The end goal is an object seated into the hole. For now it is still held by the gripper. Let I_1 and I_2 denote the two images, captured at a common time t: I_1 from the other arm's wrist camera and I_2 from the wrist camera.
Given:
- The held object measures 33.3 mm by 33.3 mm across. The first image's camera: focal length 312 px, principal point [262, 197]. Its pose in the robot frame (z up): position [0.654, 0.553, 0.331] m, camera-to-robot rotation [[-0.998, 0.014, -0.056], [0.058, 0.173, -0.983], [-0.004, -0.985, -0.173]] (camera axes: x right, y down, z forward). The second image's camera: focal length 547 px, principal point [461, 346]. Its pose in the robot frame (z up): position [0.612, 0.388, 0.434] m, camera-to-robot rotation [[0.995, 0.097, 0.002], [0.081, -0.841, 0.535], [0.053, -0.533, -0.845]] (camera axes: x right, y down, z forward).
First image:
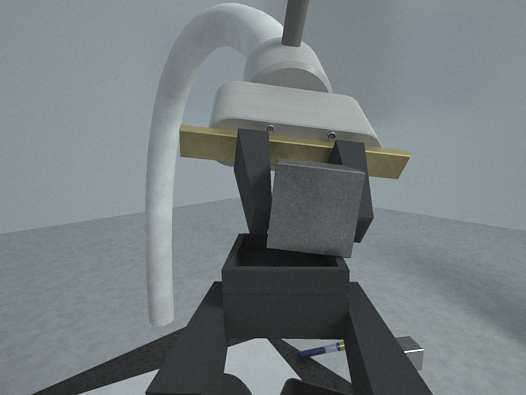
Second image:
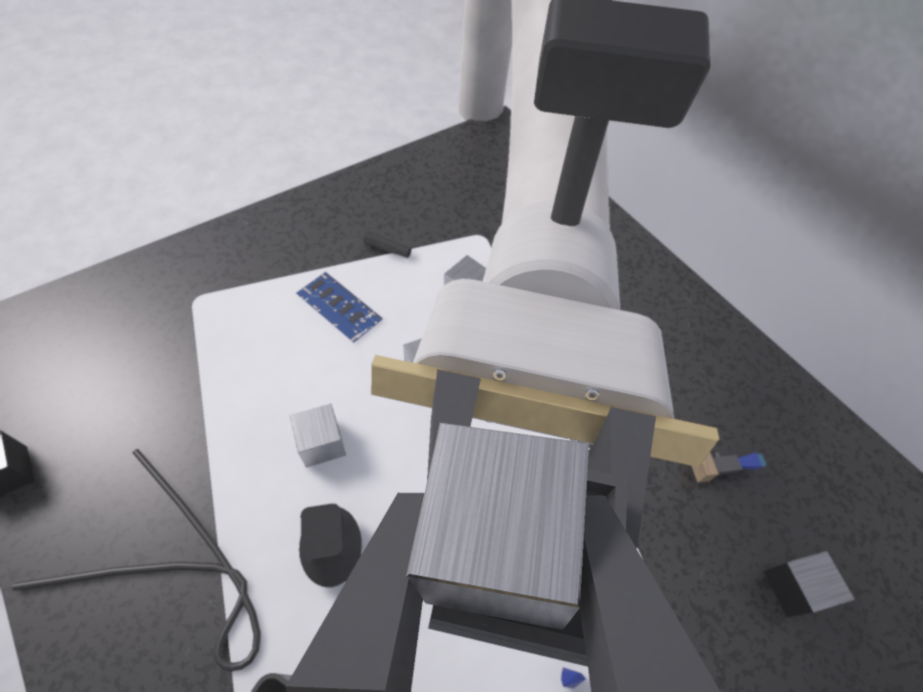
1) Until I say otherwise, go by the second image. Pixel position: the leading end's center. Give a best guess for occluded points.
[502, 546]
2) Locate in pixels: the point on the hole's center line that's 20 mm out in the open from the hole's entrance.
[553, 522]
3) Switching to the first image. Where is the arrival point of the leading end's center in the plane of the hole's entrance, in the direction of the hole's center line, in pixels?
[304, 245]
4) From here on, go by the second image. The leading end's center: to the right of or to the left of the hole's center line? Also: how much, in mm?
9.6 mm left
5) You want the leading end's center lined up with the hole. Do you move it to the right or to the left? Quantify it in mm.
9.6 mm right
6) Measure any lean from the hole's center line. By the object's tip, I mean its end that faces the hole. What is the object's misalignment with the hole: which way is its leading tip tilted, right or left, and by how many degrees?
Right, 8 degrees
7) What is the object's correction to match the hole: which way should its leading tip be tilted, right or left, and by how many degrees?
Left, 8 degrees
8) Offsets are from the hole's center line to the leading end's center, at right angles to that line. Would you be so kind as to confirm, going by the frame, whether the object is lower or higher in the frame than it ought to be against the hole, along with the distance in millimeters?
Lower, 1.7 mm
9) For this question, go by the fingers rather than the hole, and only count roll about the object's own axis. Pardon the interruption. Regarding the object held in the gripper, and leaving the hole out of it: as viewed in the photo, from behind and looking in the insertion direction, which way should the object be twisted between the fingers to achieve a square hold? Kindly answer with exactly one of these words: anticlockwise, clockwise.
anticlockwise
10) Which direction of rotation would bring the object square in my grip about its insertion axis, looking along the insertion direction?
Counterclockwise
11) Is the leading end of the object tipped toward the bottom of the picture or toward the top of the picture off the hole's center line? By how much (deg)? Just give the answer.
1° down
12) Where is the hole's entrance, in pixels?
[536, 542]
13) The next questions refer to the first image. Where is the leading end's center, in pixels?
[304, 240]
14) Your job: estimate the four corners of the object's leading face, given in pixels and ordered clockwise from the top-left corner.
[269, 226], [333, 234], [349, 258], [267, 248]
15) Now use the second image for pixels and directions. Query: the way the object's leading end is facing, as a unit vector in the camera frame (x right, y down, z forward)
[0.06, 0.55, 0.83]
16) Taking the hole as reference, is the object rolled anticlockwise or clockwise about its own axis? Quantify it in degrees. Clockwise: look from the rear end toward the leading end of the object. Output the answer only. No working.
1° anticlockwise
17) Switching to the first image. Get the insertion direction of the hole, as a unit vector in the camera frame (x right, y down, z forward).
[0.03, 0.98, 0.18]
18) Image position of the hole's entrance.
[284, 248]
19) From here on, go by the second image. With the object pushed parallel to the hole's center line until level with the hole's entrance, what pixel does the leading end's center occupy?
[501, 548]
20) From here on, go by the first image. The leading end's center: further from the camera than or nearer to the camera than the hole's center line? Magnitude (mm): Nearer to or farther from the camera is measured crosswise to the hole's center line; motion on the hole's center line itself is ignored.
3.9 mm further
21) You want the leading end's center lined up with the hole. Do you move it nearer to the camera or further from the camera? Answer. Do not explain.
Nearer
